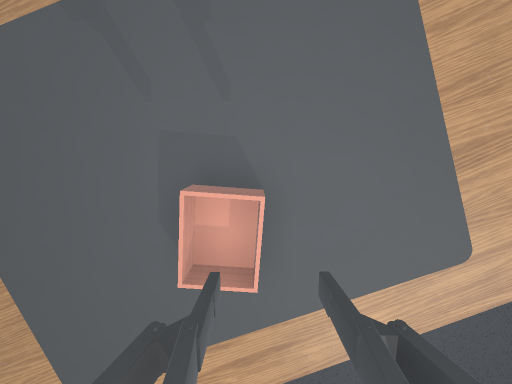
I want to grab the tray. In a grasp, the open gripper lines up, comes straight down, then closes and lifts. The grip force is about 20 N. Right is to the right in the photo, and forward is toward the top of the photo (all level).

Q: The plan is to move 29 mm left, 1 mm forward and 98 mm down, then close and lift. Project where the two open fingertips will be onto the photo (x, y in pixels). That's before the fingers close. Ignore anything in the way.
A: [207, 233] and [267, 232]

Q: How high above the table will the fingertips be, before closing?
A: 13 mm

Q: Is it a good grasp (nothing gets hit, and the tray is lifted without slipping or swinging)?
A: Yes.
